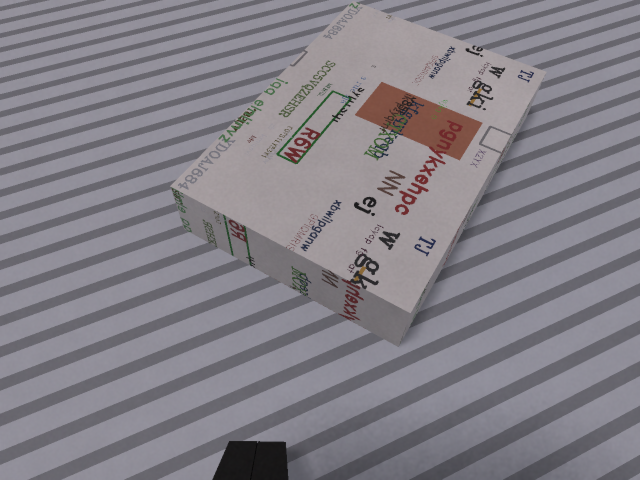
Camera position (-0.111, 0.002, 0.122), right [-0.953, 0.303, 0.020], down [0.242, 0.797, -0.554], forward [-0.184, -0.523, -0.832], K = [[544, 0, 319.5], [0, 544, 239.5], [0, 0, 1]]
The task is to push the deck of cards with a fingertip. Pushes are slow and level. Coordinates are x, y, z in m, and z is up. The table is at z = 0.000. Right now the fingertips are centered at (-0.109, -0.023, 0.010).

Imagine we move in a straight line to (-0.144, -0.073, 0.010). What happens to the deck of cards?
It slides along with almost no turn.
